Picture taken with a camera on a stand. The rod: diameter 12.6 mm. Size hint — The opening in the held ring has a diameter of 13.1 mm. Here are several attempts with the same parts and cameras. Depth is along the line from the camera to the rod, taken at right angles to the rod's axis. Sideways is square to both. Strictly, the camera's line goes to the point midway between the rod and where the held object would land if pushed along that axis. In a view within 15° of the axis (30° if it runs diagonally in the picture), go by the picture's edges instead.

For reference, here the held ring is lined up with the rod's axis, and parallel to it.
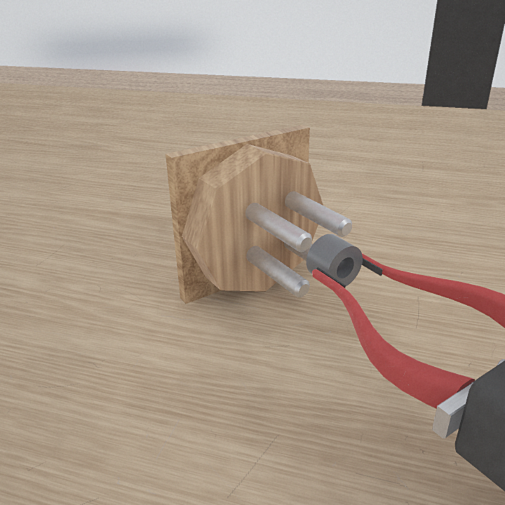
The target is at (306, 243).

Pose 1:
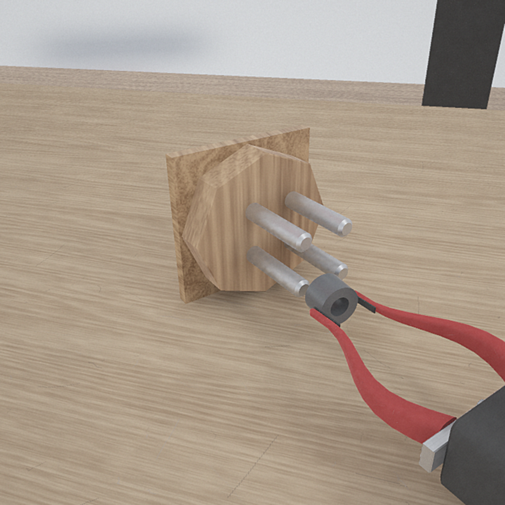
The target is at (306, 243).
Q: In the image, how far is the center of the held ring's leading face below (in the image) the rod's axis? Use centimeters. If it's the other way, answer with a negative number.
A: 1.89
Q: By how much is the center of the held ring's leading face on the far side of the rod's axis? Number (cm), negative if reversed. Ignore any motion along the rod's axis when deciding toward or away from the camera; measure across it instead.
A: 2.58

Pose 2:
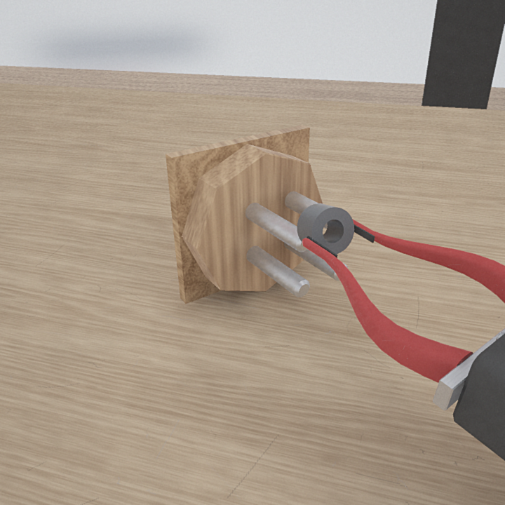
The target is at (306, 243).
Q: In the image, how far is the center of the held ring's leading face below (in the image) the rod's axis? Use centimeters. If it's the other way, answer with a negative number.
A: -1.24
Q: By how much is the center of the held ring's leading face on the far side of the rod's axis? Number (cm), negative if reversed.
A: -0.94

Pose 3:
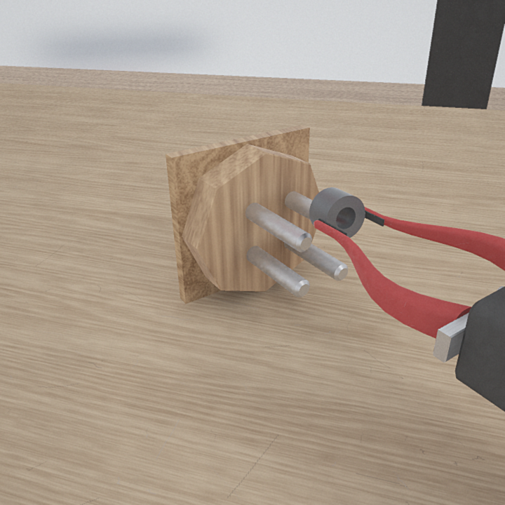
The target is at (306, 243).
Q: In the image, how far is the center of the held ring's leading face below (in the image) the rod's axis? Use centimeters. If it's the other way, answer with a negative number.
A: -2.46

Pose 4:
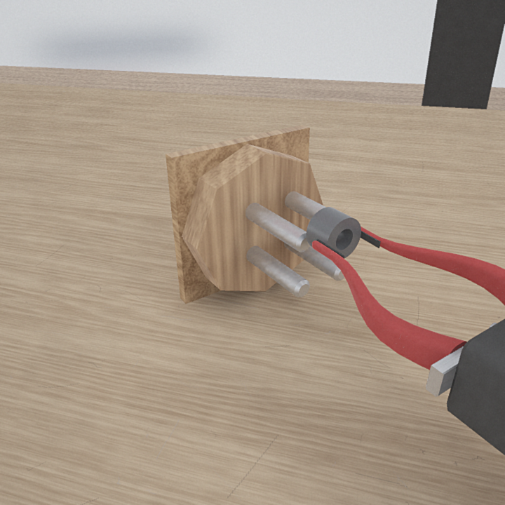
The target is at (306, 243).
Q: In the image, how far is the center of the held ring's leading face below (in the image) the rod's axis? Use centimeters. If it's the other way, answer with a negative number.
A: -1.35
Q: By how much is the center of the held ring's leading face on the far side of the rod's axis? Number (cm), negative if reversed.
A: 0.06

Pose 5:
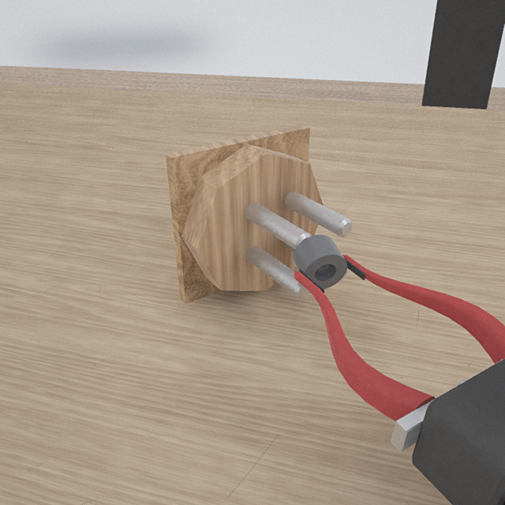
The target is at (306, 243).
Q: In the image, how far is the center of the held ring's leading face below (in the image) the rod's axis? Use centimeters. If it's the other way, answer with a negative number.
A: 0.17
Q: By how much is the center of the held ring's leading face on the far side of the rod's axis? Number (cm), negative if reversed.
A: -0.07

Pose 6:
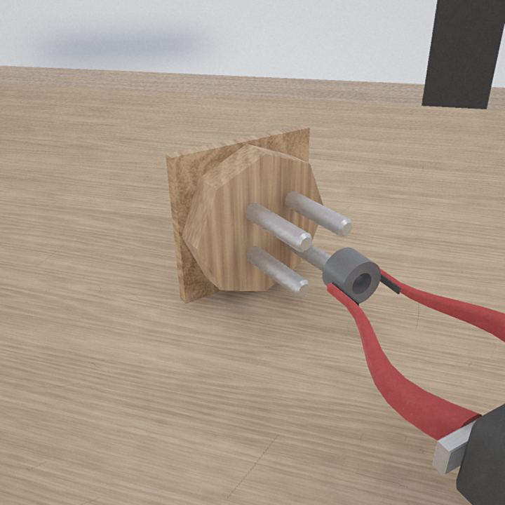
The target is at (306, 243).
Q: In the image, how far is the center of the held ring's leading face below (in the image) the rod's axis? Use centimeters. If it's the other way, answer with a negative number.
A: 0.13
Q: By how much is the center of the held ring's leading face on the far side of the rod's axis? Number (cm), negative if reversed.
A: 0.32

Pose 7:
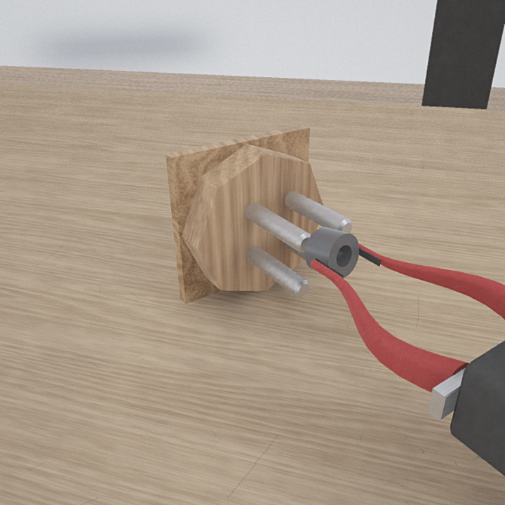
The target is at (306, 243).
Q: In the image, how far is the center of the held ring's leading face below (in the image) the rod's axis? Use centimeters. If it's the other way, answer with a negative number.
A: -0.18
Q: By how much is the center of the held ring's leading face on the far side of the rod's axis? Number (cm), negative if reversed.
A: 0.13
